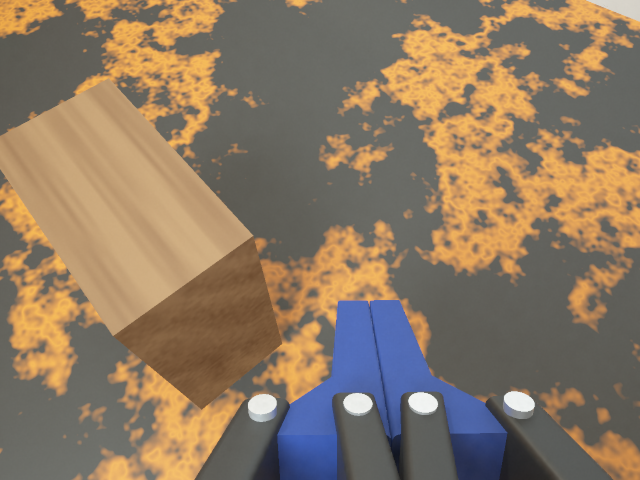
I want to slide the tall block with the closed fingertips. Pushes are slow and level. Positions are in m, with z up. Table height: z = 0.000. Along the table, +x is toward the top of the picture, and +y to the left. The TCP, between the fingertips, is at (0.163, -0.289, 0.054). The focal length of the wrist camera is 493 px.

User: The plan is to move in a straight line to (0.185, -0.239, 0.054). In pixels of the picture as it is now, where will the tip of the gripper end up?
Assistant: (171, 253)

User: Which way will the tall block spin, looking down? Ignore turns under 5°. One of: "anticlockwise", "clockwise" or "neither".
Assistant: neither
